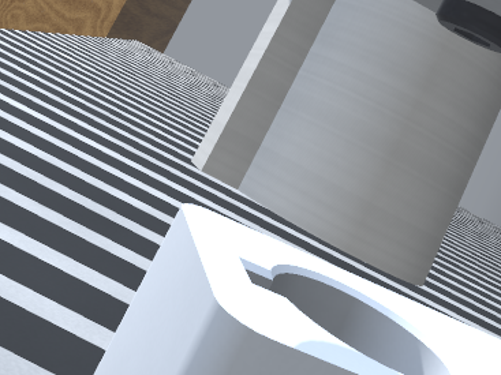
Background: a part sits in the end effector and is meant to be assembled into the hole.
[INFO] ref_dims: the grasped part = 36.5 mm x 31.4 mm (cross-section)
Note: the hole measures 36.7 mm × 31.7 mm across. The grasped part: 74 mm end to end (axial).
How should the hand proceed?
Swing the part's back end 6° toward the viewer, pivoting on its bottom. Shift the part 11.4 mm to the right and 17.0 mm away from the viewer. Then push it straight in.

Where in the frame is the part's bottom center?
(322,230)

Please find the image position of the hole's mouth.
(364,320)

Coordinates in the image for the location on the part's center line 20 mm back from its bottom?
(382,103)

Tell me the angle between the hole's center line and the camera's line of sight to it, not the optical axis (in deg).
77

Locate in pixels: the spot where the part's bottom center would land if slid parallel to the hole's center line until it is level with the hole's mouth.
(284,308)

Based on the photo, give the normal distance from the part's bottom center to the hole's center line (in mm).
20.4
